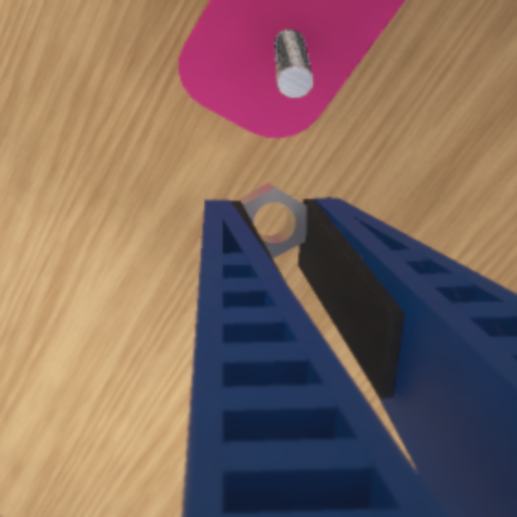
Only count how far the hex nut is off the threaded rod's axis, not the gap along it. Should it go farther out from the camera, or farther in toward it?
Farther in toward the camera, 17.5 mm.
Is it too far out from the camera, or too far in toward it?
Too far out from the camera, 17.5 mm.
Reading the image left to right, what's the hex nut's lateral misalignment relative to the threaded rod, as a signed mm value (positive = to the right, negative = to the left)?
-5.9 mm
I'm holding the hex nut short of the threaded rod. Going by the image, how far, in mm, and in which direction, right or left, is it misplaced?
5.9 mm, left
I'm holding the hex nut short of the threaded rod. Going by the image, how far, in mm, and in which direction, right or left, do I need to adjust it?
5.9 mm, right
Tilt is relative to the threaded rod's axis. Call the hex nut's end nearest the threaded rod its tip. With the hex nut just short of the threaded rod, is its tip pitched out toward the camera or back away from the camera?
Back away from the camera
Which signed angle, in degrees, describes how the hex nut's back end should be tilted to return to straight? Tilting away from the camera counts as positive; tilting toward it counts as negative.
+20°
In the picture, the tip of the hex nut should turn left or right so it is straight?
right
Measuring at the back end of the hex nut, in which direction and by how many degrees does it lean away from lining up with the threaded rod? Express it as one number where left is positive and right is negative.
-12°
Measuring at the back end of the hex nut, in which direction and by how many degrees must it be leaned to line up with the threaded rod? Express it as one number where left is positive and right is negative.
+12°
